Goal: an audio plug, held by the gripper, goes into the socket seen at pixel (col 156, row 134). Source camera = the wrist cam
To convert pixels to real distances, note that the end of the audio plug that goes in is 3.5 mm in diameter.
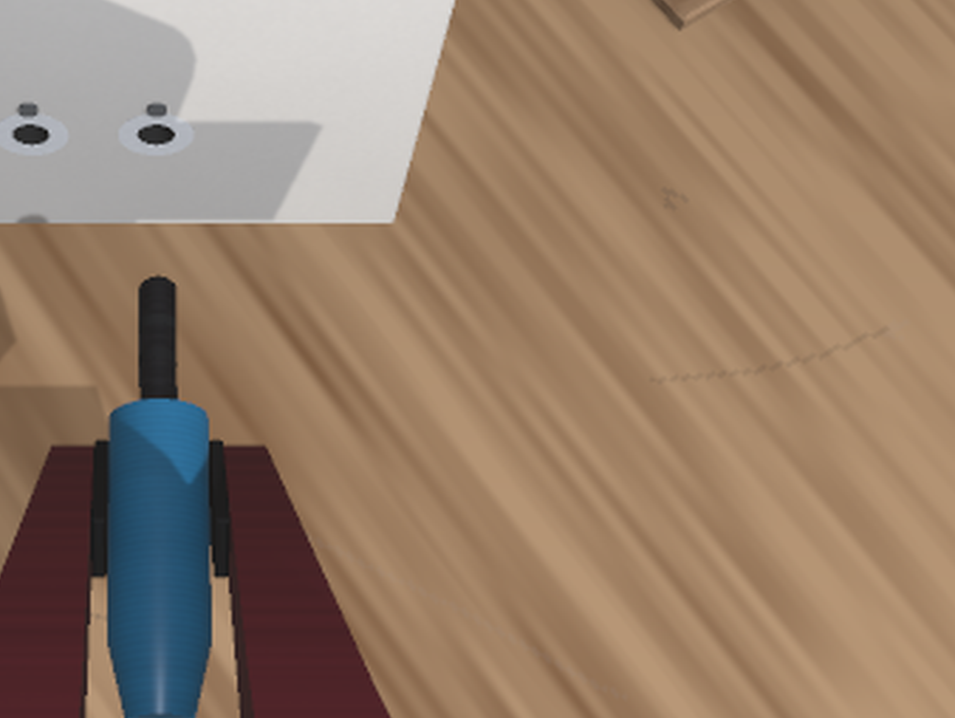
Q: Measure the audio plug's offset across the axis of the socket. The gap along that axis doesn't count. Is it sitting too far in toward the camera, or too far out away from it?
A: Too far in toward the camera
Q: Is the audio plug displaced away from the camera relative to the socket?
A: No
